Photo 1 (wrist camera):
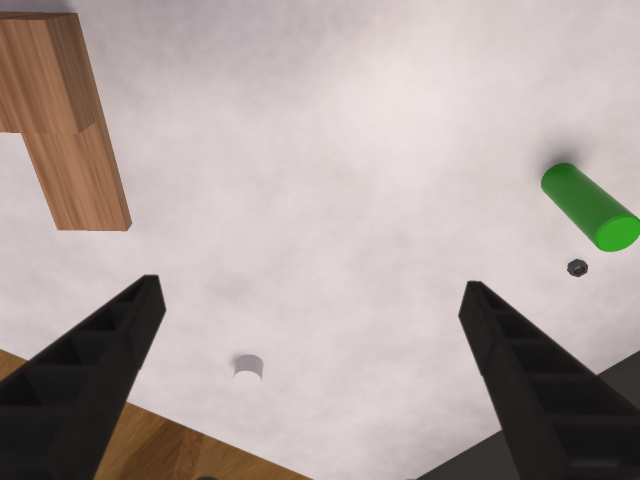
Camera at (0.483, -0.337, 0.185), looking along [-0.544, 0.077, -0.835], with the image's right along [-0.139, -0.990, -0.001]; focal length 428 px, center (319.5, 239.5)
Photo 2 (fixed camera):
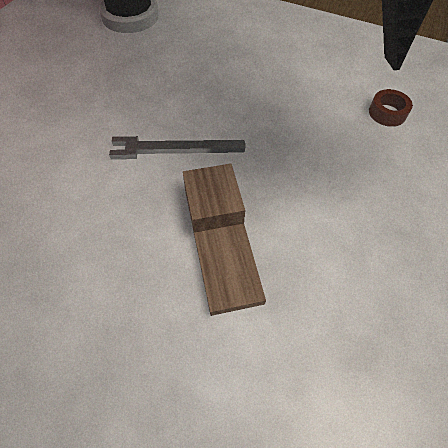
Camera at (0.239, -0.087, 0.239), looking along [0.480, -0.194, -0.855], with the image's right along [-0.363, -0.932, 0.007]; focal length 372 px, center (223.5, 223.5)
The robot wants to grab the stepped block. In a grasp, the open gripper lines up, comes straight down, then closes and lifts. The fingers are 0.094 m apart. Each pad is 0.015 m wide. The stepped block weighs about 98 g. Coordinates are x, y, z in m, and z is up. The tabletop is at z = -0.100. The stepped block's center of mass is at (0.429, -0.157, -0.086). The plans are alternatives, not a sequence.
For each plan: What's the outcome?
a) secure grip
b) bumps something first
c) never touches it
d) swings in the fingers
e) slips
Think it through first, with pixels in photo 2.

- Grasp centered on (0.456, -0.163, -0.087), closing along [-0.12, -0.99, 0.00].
Open fingertips: (170, 206) and (256, 188)
Their height above the table: 0.013 m
Way in: clear.
The fingers overlap it by 0.023 m from their tips.
Width at the pads: 0.052 m
Once gripped, the pads press on it head-on.
Weight: about 98 g
Center of mass: (217, 219), 0.028 m horizontally from the middle of where it's gripped
The pads can hold that.
Answer: a

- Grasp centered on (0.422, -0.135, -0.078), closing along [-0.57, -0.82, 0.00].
Open fingertips: (154, 217) and (246, 236)
Their height above the table: 0.022 m
Way in: clear.
The fingers overlap it by 0.014 m from their tips.
They meet a corner or a slope.
That's too steep for friction to hold.
Answer: e

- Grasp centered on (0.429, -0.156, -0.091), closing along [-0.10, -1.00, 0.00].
Open fingertips: (172, 232) and (259, 211)
Their height above the table: 0.009 m
Way in: clear.
The fingers overlap it by 0.026 m from their tips.
Width at the pads: 0.052 m
Once gripped, the pads press on it head-on.
Weight: about 98 g
Center of mass: (217, 219), 0.000 m horizontally from the middle of where it's gripped
The pads can hold that.
Answer: a

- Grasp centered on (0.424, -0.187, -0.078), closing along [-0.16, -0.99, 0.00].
Open fingertips: (201, 217) and (291, 202)
Their height above the table: 0.022 m
Way in: a finger hits the stepped block at (199, 204).
Answer: b

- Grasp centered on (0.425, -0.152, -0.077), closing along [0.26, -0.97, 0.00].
Open fingertips: (174, 244) and (250, 197)
Their height above the table: 0.023 m
Way in: clear.
The fingers overlap it by 0.013 m from their tips.
Width at the pads: 0.056 m
Once gripped, the pads press on it about 10° from head-on.
Weight: about 98 g
Center of mass: (217, 219), 0.004 m horizontally from the middle of where it's gripped
The pads can hold that.
Answer: a

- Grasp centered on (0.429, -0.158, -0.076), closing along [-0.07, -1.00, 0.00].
Open fingertips: (172, 225) and (262, 203)
Their height above the table: 0.024 m
Way in: clear.
The fingers overlap it by 0.012 m from their tips.
Width at the pads: 0.052 m
Once gripped, the pads press on it head-on.
Weight: about 98 g
Center of mass: (217, 219), 0.001 m horizontally from the middle of where it's gripped
The pads can hold that.
Answer: a

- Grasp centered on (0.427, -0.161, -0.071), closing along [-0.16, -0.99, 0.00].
Open fingertips: (175, 220) and (267, 204)
Their height above the table: 0.029 m
Way in: clear.
The fingers overlap it by 0.007 m from their tips.
Width at the pads: 0.052 m
Once gripped, the pads press on it head-on.
Weight: about 98 g
Center of mass: (217, 219), 0.003 m horizontally from the middle of where it's gripped
The pads can hold that.
Answer: a

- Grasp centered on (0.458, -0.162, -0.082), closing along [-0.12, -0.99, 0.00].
Open fingertips: (168, 203) and (254, 185)
Their height above the table: 0.018 m
Way in: clear.
The fingers overlap it by 0.018 m from their tips.
Width at the pads: 0.052 m
Once gripped, the pads press on it head-on.
Weight: about 98 g
Center of mass: (217, 219), 0.030 m horizontally from the middle of where it's gripped
The pads can hold that.
Answer: a
